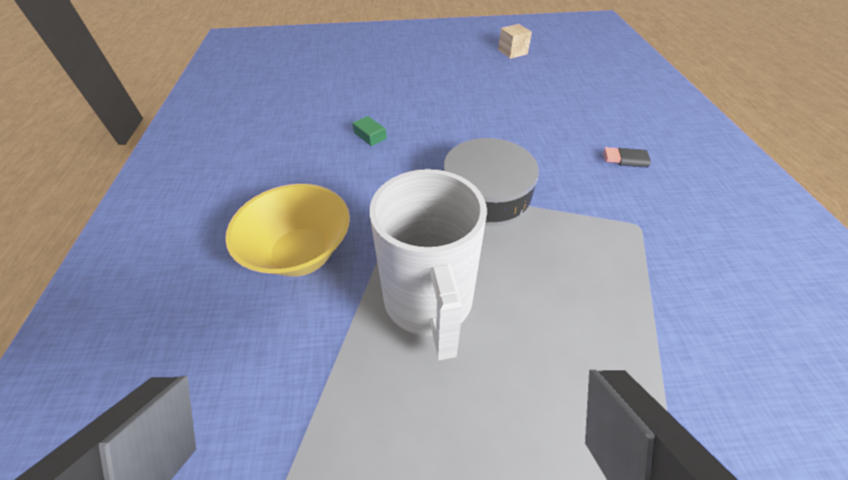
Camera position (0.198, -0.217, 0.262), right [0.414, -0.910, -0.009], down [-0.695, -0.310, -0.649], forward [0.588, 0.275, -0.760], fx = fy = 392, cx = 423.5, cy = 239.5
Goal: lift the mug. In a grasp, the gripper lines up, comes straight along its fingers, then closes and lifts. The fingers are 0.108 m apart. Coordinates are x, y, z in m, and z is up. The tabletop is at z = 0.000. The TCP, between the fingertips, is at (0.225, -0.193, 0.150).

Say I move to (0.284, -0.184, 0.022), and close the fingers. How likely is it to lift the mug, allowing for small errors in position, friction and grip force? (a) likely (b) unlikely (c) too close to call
b

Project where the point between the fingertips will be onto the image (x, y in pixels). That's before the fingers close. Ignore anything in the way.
(436, 380)

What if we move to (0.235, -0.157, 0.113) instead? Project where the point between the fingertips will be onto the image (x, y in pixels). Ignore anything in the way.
(325, 376)

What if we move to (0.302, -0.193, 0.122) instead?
(474, 267)

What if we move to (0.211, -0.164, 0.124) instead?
(294, 438)

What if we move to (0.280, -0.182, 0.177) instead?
(432, 200)
